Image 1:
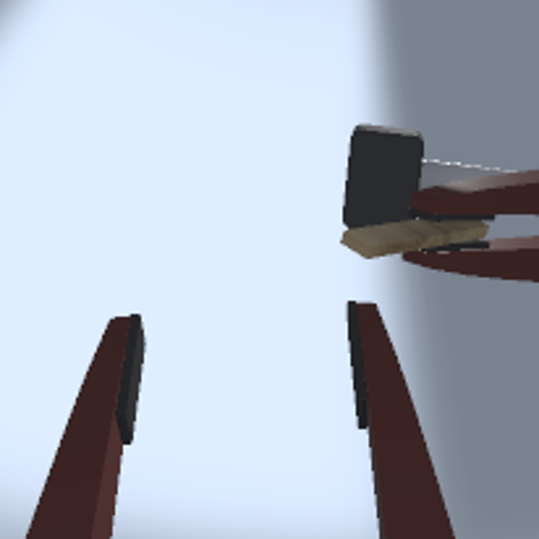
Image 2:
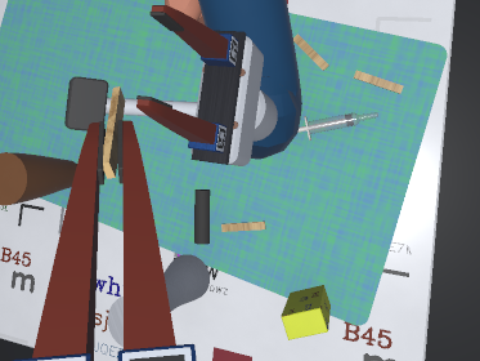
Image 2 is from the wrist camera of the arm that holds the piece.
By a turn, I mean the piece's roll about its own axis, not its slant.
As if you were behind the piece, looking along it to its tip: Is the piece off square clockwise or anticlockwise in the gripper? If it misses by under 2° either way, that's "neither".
anticlockwise
